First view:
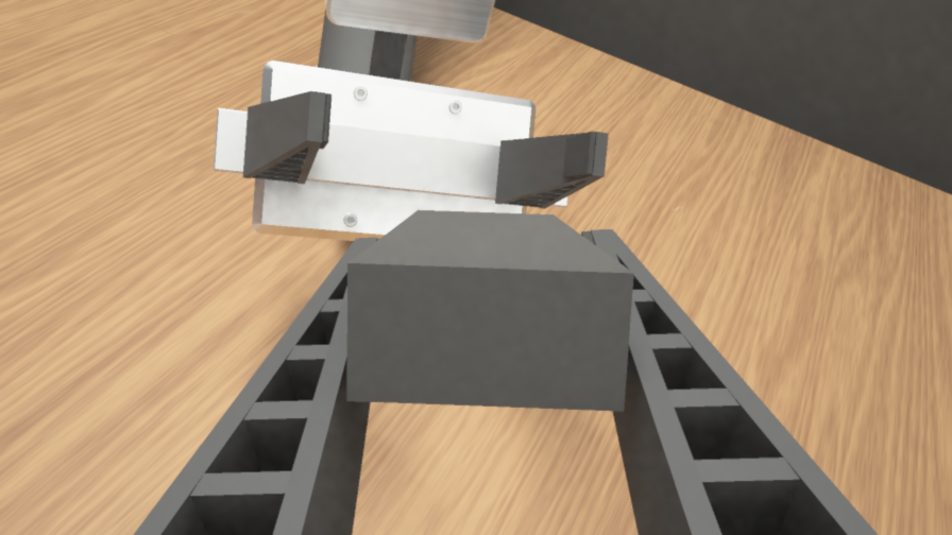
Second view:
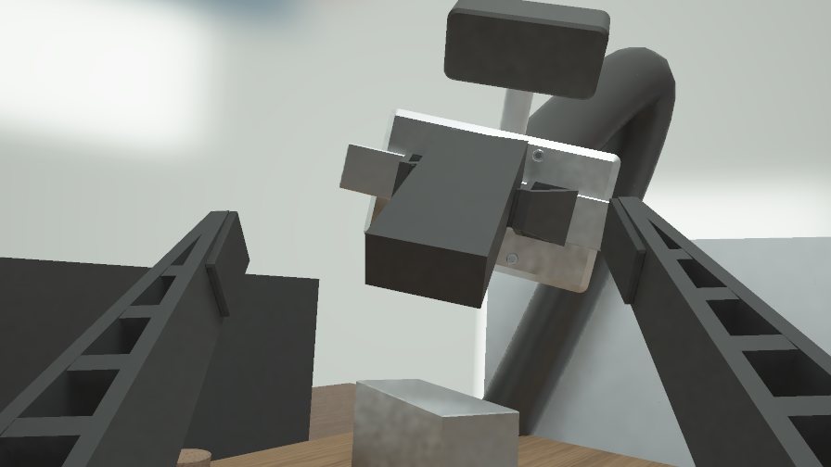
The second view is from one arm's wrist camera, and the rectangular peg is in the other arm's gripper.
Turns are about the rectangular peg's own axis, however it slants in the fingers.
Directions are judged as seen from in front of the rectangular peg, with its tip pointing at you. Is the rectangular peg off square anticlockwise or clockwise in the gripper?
Anticlockwise

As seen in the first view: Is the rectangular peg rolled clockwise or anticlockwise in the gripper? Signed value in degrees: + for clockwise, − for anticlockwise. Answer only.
4.0

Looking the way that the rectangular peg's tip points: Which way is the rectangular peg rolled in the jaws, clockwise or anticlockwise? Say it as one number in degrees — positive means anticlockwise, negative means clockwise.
-4.0
